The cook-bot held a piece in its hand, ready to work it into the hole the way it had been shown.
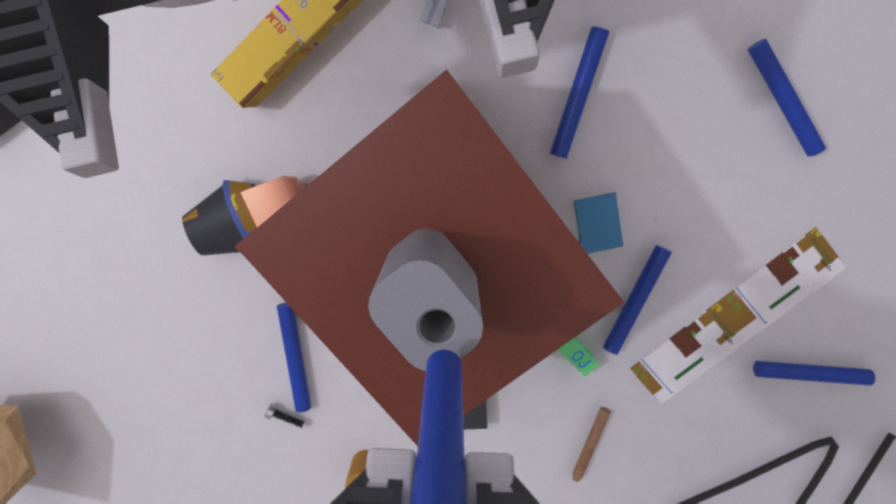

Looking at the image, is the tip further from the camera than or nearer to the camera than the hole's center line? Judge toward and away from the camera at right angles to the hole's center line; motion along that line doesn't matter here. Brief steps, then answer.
Tip at (444, 365), hole at (437, 327)
Gap along the axis ≈ 11.2 mm
Pushed straight in, it lands at (444, 349)
Its miss has a component of 21.1 px further from the camera
Scale that way ≈ 3.15 px/mm
Offset = 21.1 / 3.15 = 6.7 mm
Answer: further

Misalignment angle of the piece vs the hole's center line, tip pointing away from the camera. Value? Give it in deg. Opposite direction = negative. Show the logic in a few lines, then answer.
Tip at (444, 365)
50 mm back along its center line: (439, 479)
If it were straight, that would be at (440, 479)
The difference has a component of 0.2 px further from the camera
At about 4.46 px/mm, that's 0.2 / 4.46 = 0.0 mm
Its tail end leans asin(0.0 / 50) = 0° that way
Answer: 0
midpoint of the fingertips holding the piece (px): (440, 460)
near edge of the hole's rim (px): (438, 310)
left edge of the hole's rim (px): (419, 326)
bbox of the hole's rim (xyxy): [419, 310, 455, 344]
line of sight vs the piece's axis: 26°
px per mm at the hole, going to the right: 3.4
